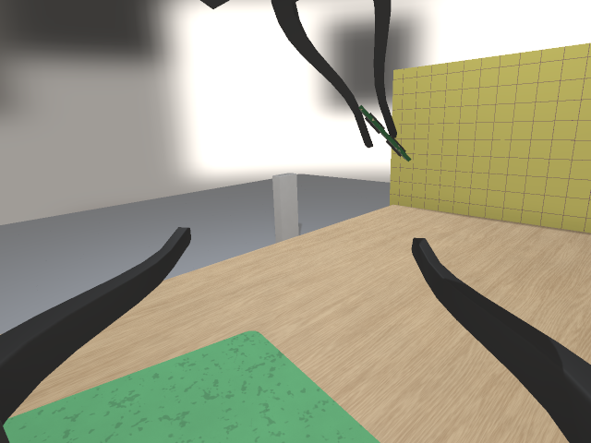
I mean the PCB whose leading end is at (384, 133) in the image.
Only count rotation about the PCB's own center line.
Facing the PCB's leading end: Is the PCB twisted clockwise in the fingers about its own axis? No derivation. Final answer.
no
